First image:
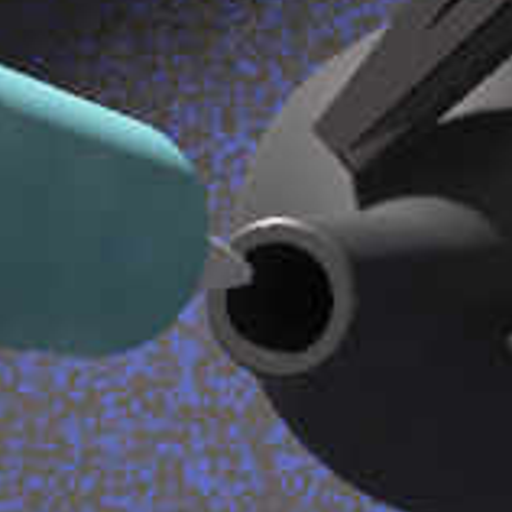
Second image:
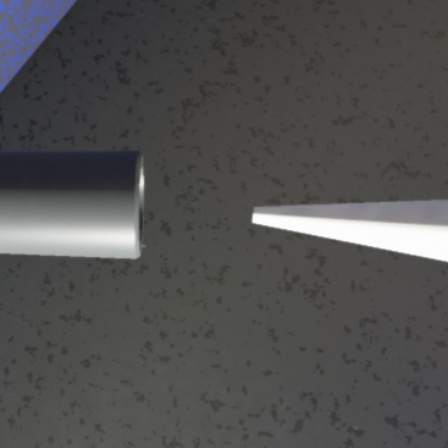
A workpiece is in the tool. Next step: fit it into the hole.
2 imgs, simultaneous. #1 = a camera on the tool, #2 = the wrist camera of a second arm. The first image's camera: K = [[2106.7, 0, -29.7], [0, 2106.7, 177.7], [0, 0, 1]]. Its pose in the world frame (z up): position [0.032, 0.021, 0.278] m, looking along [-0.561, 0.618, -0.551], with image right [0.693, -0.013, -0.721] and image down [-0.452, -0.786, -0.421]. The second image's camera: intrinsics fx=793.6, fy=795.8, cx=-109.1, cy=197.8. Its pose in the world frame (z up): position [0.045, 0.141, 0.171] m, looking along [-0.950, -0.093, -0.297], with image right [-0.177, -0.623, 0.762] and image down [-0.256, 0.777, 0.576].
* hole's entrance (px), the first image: (278, 299)
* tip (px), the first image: (241, 273)
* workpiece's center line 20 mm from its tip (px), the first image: (142, 248)
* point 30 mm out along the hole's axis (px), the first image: (117, 324)
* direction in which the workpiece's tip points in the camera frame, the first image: [0.43, 0.12, 0.89]
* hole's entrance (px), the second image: (141, 204)
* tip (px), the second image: (253, 214)
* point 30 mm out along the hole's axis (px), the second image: (445, 210)
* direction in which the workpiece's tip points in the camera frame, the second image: [-0.89, -0.08, 0.46]
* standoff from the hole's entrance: 12 mm
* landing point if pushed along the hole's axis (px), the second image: (140, 212)
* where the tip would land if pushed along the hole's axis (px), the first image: (297, 267)
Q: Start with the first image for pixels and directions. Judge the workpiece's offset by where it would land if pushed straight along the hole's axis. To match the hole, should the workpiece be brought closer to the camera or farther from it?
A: Farther
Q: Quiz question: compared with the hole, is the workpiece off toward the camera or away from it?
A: Toward it
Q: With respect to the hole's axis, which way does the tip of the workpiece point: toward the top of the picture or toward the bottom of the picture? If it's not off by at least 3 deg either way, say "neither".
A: down
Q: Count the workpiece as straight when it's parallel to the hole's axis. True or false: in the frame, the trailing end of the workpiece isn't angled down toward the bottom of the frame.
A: True
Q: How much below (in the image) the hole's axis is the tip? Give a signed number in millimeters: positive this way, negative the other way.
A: -2
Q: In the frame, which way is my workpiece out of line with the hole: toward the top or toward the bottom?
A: top
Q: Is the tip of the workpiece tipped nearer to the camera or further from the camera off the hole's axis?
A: further
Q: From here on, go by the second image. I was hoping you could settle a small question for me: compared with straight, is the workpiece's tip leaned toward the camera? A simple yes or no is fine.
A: No
